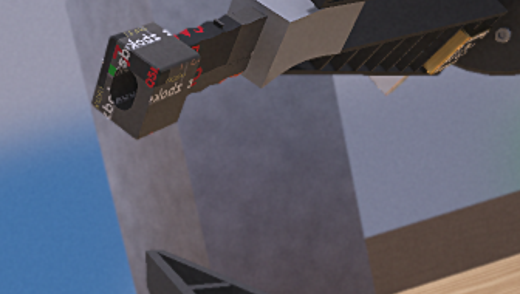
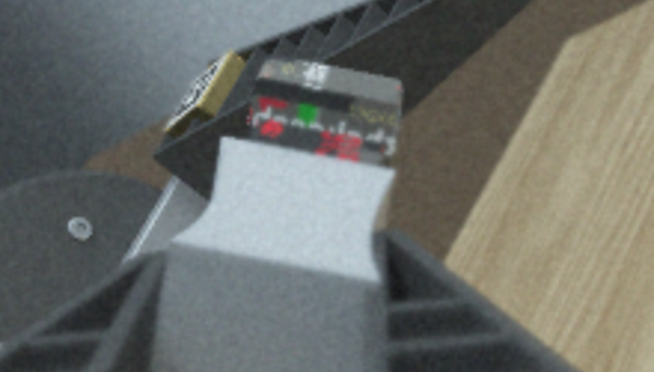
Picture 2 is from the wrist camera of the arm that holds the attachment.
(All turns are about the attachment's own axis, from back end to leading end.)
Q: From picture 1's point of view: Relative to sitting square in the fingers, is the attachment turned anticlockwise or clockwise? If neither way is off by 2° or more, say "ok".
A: Anticlockwise
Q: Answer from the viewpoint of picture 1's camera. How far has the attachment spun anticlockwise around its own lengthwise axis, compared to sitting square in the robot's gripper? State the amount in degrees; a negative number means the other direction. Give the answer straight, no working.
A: +16
